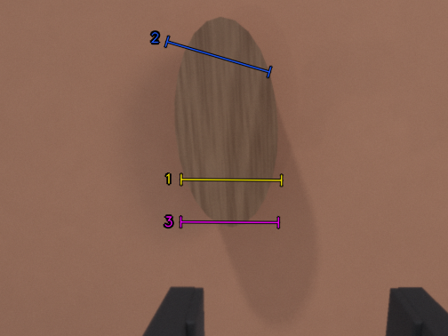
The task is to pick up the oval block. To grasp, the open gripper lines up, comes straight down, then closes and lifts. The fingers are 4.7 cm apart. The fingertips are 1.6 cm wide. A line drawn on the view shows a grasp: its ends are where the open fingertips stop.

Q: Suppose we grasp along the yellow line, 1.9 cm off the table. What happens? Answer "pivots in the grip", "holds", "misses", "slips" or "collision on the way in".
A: holds
